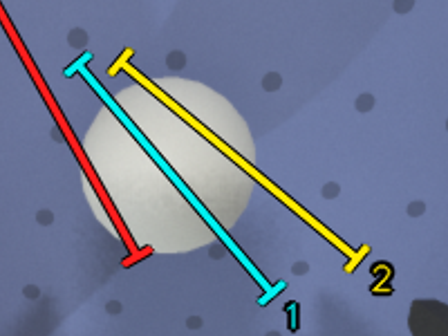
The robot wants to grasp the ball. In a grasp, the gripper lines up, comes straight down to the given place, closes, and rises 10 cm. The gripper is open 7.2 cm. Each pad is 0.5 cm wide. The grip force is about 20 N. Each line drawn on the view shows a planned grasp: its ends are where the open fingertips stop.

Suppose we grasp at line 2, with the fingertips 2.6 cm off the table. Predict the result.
It slips out as the fingers close.
